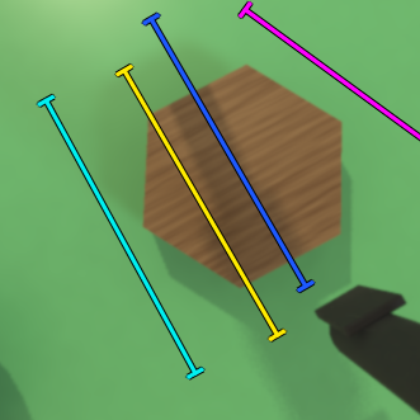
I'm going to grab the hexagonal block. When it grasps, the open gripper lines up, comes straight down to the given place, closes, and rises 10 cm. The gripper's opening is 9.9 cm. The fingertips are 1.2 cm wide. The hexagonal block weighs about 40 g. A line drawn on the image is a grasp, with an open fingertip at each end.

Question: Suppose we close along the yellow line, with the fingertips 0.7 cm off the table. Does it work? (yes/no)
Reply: yes
